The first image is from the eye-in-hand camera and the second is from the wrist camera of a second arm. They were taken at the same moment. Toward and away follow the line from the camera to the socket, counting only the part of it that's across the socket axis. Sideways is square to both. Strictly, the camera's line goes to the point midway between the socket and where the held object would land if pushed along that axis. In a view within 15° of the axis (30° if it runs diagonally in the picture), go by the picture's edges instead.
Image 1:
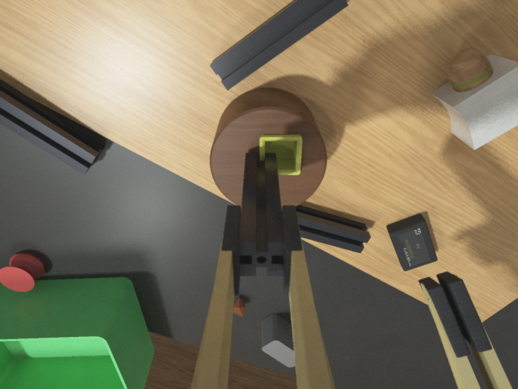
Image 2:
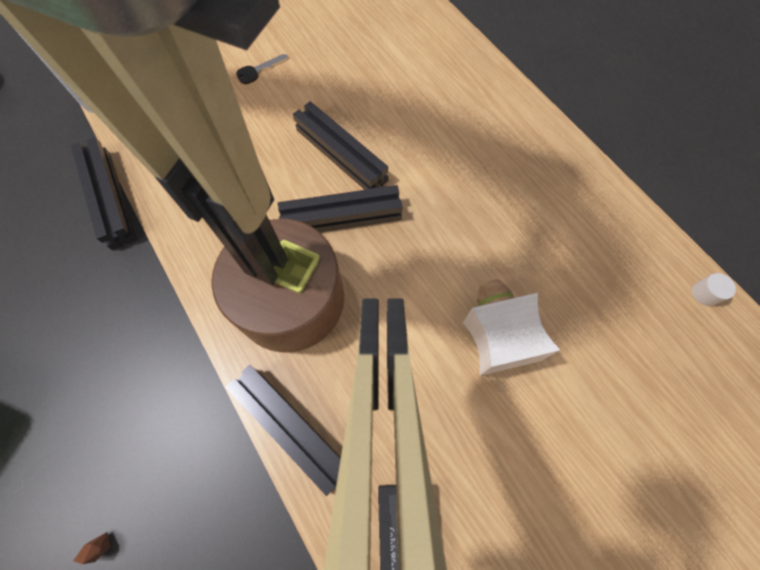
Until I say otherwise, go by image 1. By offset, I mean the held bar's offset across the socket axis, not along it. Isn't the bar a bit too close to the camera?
No

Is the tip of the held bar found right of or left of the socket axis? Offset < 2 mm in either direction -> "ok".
left

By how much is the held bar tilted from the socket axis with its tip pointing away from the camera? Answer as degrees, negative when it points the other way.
0
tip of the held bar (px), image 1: [260, 166]
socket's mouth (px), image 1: [280, 156]
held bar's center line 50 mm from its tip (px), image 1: [261, 207]
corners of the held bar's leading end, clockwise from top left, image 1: [245, 152], [275, 152], [275, 179], [246, 179]
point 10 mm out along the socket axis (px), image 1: [281, 163]
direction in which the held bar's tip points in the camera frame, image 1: [0.00, -0.52, 0.86]
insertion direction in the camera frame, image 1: [0.00, -0.52, 0.86]
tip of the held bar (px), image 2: [267, 266]
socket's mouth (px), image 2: [290, 265]
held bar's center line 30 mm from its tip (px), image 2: [253, 245]
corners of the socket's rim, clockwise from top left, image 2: [284, 245], [313, 257], [297, 285], [267, 272]
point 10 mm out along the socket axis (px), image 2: [287, 258]
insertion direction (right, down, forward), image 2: [0.00, 0.36, 0.93]
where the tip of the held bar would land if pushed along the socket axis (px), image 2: [267, 266]
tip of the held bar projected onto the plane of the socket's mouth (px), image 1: [260, 166]
